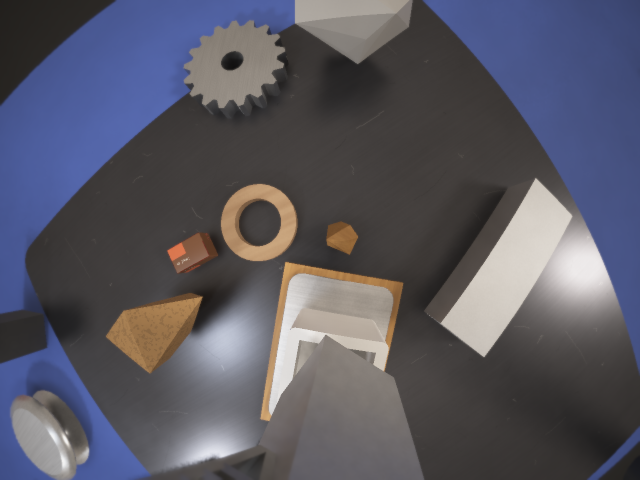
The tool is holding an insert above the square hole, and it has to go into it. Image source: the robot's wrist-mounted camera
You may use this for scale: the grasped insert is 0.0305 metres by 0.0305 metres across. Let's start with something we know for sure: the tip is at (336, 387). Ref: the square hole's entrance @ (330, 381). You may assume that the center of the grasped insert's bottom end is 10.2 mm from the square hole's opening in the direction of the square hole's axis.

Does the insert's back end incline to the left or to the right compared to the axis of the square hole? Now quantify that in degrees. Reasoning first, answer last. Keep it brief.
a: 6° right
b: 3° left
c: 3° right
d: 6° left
Tip at (336, 387)
50 mm back along its center line: (328, 472)
If it were straight, that would be at (337, 467)
The difference has a component of 9.4 px to the left
At about 4.21 px/mm, that's 9.4 / 4.21 = 2.2 mm
Its back end leans asin(2.2 / 50) = 3° that way, so its tip points to the right
Answer: b
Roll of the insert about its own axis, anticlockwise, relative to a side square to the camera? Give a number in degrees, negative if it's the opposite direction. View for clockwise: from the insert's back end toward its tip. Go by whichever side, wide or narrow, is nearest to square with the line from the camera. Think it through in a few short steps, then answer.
Across its tip, its midline runs from (302, 366) to (369, 407)
Square to the camera, that would run from (296, 383) to (377, 390)
So it's rolled about 30° clockwise
Answer: -30
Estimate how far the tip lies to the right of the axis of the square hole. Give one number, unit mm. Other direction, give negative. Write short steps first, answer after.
Tip at (336, 387), square hole at (330, 381)
Gap along the axis ≈ 10.2 mm
Pushed straight in, it lands at (336, 377)
Its miss has a component of 5.7 px to the right
Scale that way ≈ 2.49 px/mm
Offset = 5.7 / 2.49 = 2.3 mm
Answer: 2.3
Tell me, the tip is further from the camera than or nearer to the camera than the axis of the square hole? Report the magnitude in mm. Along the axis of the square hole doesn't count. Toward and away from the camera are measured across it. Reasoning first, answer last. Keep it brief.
Tip at (336, 387), square hole at (330, 381)
Gap along the axis ≈ 10.2 mm
Pushed straight in, it lands at (336, 377)
Its miss has a component of 4.3 px nearer to the camera
Scale that way ≈ 2.23 px/mm
Offset = 4.3 / 2.23 = 1.9 mm
Answer: 1.9 mm nearer
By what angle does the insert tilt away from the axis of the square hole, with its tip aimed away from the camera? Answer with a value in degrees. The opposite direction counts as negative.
-2
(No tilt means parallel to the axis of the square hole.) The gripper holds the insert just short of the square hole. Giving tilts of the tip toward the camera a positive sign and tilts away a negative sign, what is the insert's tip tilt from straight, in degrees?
+2°
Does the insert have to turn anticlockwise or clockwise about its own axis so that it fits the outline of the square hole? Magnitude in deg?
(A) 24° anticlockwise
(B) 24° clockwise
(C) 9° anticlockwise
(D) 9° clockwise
A
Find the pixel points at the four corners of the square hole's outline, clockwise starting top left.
(299, 339), (376, 352), (360, 419), (287, 407)
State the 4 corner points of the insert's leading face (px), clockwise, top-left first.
(325, 334), (394, 377), (346, 433), (281, 394)
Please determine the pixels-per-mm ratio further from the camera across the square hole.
2.2
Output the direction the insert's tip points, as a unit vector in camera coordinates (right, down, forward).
[0.09, -0.01, 1.00]
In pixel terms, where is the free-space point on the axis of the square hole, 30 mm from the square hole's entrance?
(329, 416)
